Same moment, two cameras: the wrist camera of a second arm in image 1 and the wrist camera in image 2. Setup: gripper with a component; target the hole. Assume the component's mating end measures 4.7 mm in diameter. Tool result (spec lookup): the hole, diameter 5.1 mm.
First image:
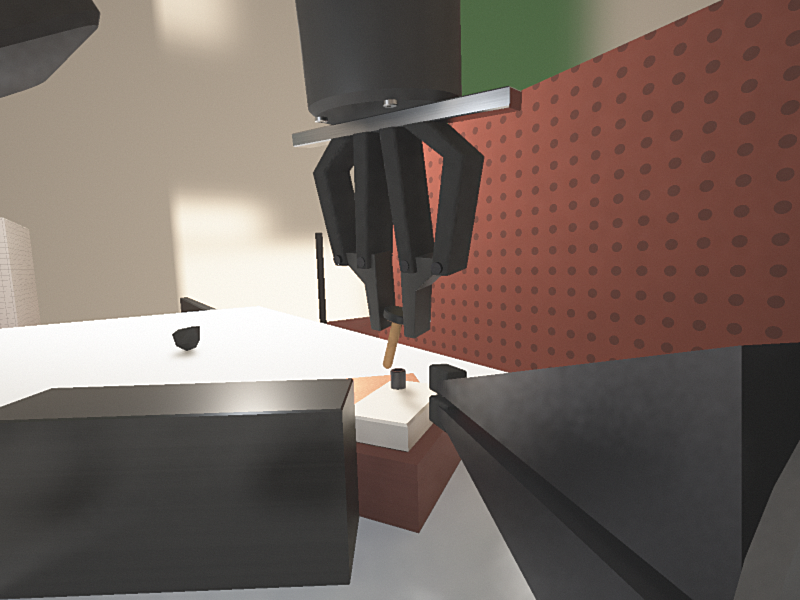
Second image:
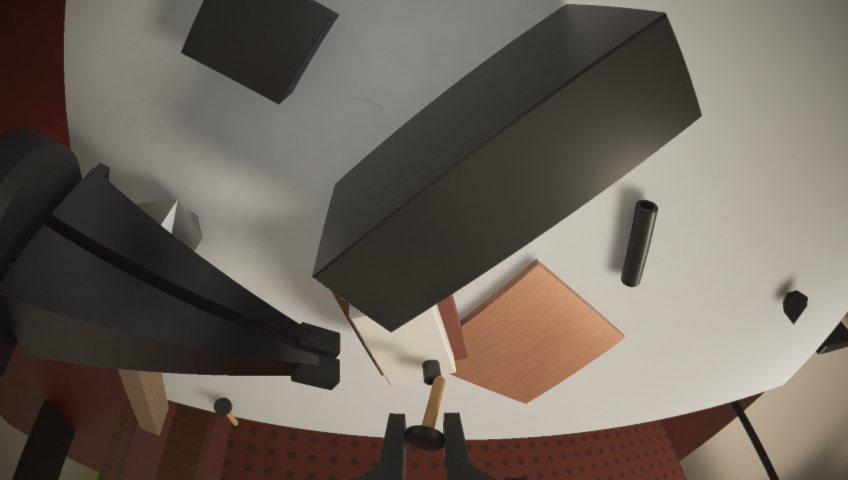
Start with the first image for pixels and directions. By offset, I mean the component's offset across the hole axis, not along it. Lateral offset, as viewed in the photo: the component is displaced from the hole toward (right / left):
Left

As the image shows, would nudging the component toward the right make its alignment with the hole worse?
No

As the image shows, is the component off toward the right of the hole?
No

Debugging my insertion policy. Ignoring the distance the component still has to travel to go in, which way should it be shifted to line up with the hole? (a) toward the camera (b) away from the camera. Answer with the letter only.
b

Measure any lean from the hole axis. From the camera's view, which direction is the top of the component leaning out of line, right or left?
Right

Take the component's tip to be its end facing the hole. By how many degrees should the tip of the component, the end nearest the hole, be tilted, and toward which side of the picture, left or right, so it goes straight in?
13.8° to the right

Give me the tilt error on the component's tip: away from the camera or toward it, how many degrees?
Away from the camera, 12.3°
